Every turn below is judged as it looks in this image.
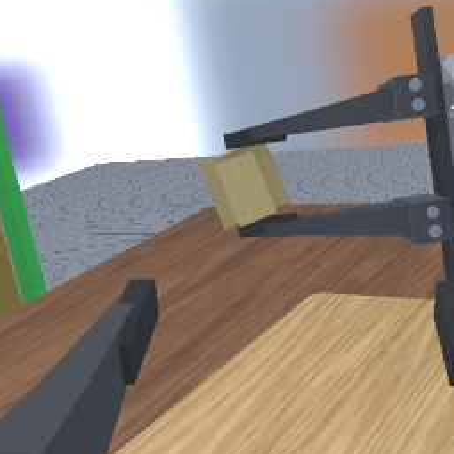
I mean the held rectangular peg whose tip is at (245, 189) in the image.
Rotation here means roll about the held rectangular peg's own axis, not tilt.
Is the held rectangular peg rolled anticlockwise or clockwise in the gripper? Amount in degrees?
anticlockwise, 14 deg
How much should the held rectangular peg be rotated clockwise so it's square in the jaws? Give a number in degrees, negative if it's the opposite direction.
14
